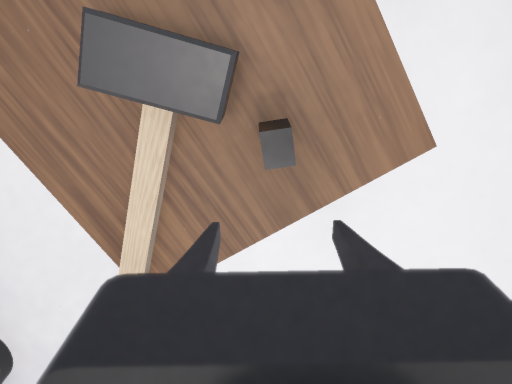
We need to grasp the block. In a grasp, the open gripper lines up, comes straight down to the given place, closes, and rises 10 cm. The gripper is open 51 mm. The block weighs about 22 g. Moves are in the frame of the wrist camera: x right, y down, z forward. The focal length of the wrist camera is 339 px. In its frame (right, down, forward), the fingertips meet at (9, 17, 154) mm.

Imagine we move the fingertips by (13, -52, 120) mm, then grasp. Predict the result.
It's held firmly, and lifts cleanly.
